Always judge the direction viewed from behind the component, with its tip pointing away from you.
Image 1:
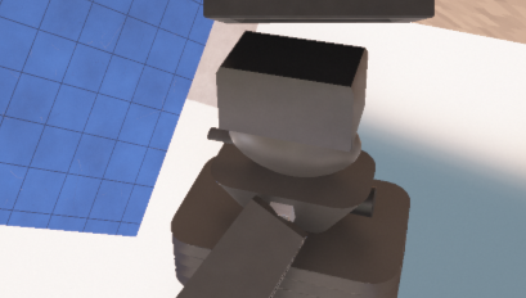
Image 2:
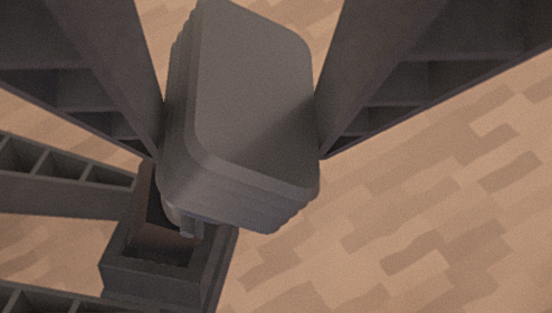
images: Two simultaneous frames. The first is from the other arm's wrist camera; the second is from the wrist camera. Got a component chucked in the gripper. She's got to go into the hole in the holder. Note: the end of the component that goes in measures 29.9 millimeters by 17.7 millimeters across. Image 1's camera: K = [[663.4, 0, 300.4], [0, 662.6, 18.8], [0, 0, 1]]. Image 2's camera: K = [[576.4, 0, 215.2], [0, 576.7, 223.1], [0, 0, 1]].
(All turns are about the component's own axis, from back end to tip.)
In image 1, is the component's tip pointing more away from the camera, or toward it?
toward

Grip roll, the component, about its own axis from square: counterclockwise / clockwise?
clockwise
